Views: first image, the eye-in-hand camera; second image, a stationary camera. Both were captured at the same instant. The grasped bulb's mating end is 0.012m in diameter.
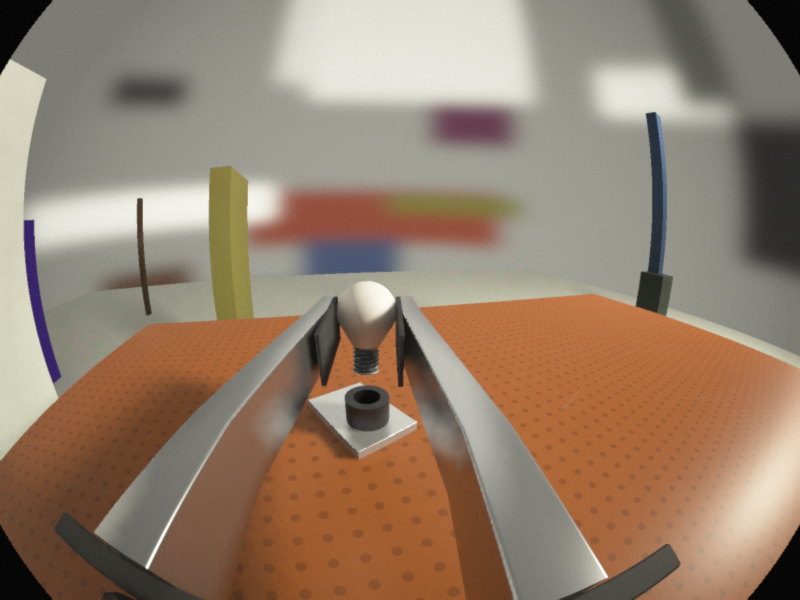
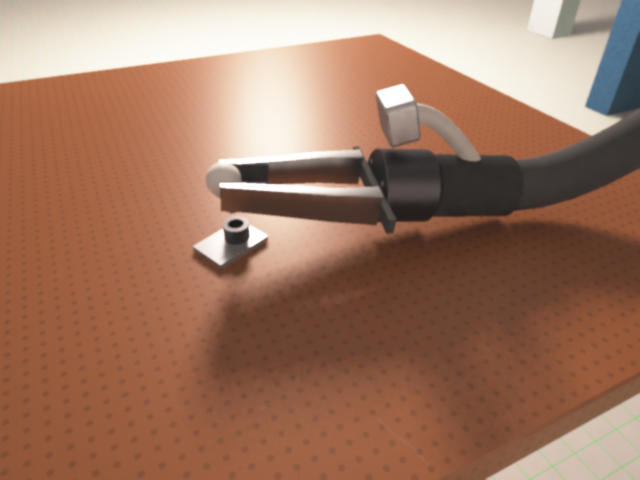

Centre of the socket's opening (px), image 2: (235, 223)
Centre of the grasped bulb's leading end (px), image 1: (365, 371)
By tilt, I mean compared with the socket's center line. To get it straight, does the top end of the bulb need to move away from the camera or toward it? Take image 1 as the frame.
Toward
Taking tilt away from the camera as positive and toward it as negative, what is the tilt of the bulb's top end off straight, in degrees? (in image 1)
+11°
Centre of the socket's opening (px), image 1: (366, 396)
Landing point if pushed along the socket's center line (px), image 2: (235, 223)
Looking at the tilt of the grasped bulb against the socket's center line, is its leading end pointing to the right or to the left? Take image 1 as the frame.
Left
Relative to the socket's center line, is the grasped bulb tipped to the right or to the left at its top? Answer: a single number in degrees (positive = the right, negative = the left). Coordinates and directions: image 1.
2
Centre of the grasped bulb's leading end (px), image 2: (233, 209)
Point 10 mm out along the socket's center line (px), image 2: (234, 213)
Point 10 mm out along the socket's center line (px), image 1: (366, 378)
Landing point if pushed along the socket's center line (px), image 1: (366, 396)
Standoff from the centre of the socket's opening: 13.6 mm
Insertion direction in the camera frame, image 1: [-0.02, 0.97, 0.24]
